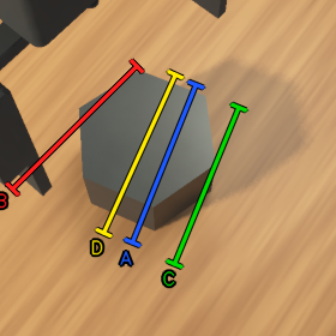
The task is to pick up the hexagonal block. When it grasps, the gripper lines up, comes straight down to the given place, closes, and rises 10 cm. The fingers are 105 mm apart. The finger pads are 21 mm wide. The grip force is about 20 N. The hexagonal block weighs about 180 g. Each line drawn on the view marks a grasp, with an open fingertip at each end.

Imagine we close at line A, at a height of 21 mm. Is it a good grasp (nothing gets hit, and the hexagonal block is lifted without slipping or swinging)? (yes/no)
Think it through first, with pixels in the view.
Open fingertips: [132, 242] and [196, 84]
Way in: clear.
The fingers overlap it by 24 mm from their tips.
Width at the pads: 73 mm
Once gripped, the pads press on it head-on.
Weight: about 180 g
Center of mass: [147, 150], 13 mm horizontally from the middle of where it's gripped
The pads can hold that.
Answer: yes
